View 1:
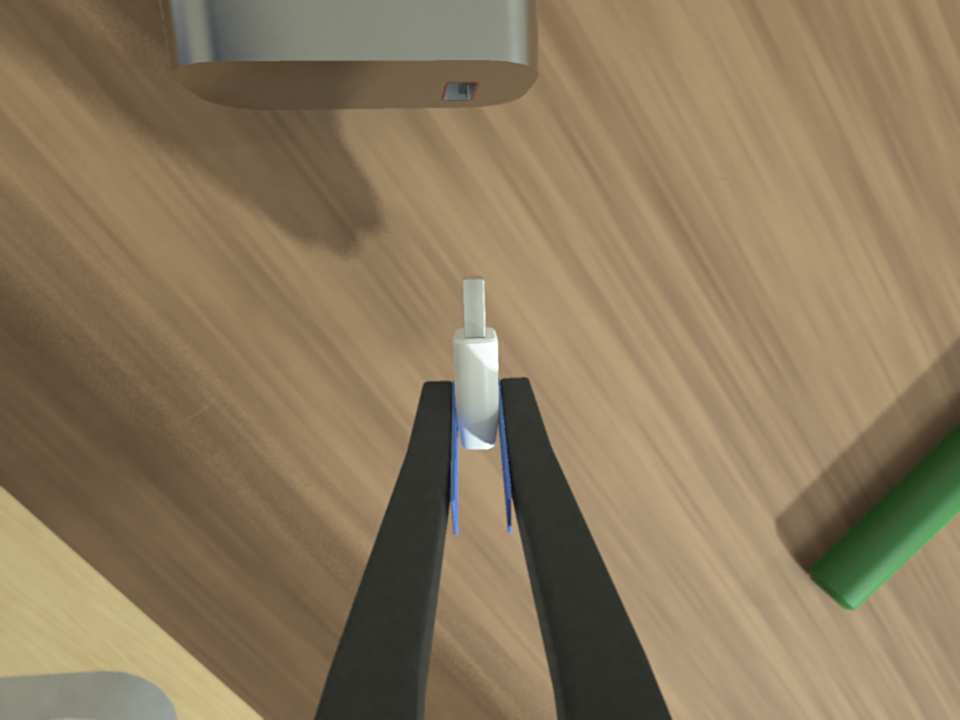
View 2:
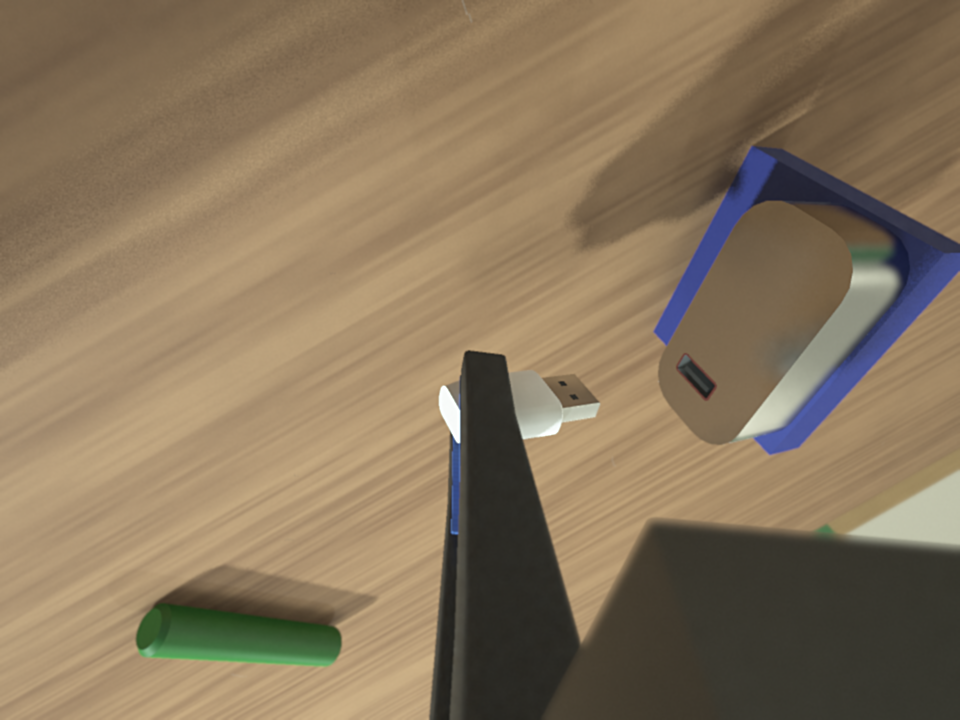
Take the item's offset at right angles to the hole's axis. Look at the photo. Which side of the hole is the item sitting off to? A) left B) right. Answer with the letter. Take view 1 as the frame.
B
